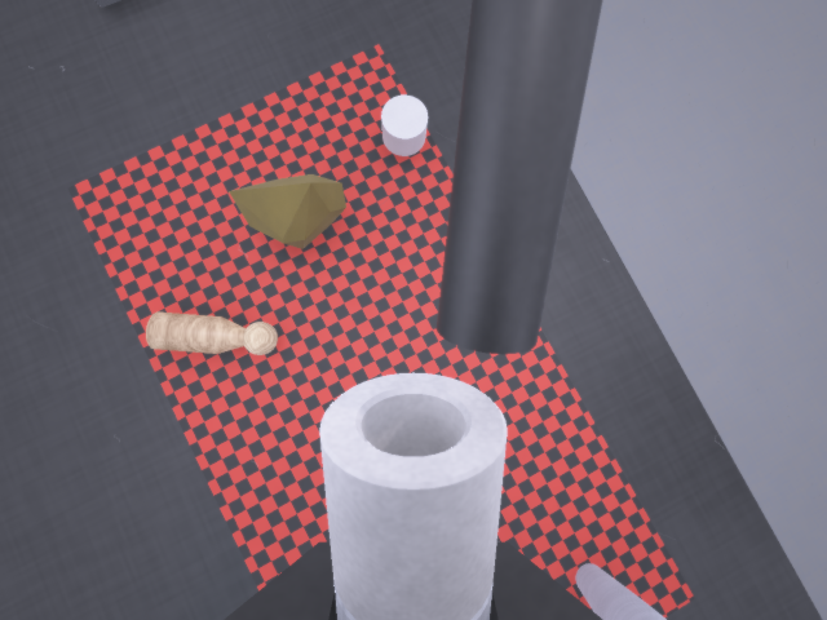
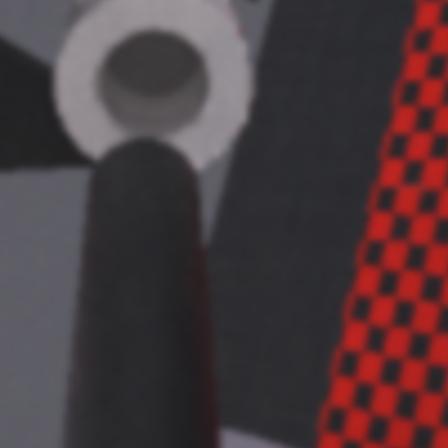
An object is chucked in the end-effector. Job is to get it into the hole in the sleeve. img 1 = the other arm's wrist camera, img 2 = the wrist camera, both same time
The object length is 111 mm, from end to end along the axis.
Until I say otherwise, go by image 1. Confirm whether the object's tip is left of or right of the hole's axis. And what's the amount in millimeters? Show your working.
Tip at [486, 332], hole at [413, 417]
Gap along the axis ≈ 8.5 mm
Pushed straight in, it lands at [481, 398]
Its miss has a component of 67.4 px right
Scale that way ≈ 8.94 px/mm
Offset = 67.4 / 8.94 = 7.5 mm
Answer: 7.5 mm right
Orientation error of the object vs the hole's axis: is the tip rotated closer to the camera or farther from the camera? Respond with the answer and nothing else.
Closer
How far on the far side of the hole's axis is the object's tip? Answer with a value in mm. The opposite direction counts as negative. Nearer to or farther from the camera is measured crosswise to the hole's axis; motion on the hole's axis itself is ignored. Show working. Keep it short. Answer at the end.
Image 1: tip at [486, 332], hole at [413, 417]
Image 2: tip at [143, 189], hole at [154, 85]
Let g be the gap along the axis, d the offset away from image 1's camera, and s the offset to the right in image 1
s ≈ 7.5 mm
In image 1 it looks 9.0 mm out along the axis: 0.81 g + 0.58 d - 0.05 s = 9.0
In image 2 it looks -1.5 mm across the axis (right is positive): 0.77 d - 0.64 s = -1.5
Solving: g = 8.5 mm, d = 4.3 mm
Answer: 4.3
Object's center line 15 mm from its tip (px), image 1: [507, 191]
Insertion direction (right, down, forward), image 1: [0.00, 0.93, 0.37]
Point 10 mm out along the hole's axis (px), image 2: [155, 107]
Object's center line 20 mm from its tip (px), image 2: [143, 274]
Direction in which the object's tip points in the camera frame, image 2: [-0.01, -0.33, 0.94]
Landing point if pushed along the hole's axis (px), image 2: [143, 167]
